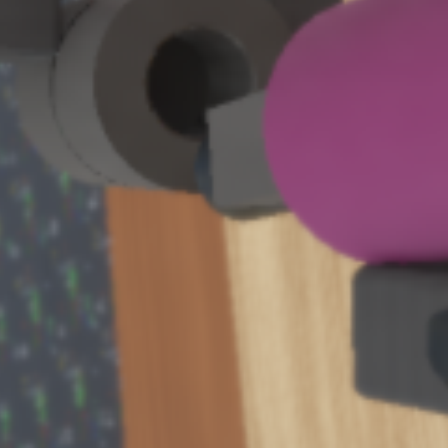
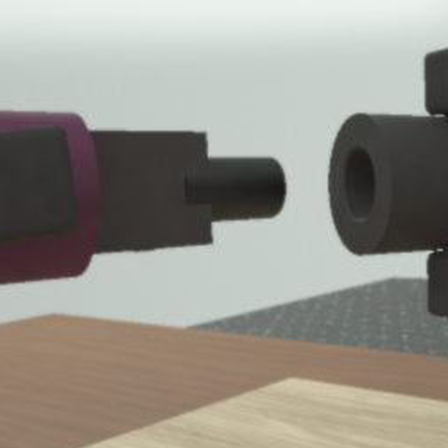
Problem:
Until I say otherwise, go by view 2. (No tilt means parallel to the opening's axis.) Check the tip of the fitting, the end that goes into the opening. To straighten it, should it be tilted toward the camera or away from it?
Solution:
Toward the camera
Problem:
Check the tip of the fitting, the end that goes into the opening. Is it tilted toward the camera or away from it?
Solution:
Away from it
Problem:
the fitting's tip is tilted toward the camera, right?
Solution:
no
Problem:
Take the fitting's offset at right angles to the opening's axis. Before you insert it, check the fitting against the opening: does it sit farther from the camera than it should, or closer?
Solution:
Farther
